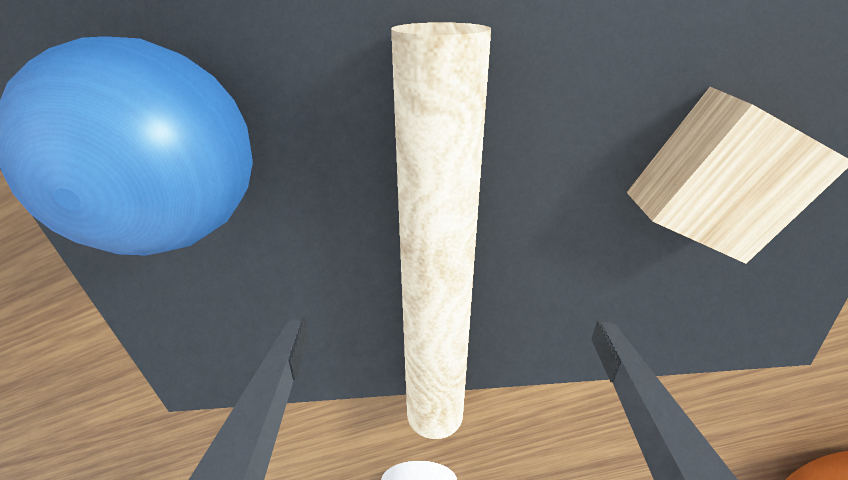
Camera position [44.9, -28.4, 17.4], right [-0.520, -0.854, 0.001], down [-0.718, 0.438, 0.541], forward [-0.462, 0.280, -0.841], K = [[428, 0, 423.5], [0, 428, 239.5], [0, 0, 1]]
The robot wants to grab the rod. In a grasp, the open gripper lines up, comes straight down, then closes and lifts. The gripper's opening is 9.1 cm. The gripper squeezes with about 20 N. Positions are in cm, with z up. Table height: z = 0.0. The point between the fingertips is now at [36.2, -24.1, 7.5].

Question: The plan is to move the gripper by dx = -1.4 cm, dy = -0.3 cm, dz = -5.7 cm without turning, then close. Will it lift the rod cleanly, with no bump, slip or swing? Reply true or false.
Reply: true

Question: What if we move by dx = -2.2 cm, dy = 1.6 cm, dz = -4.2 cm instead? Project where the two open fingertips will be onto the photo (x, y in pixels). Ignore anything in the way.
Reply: [334, 302] and [543, 304]

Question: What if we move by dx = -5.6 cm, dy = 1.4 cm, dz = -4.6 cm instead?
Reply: [382, 343] and [573, 344]
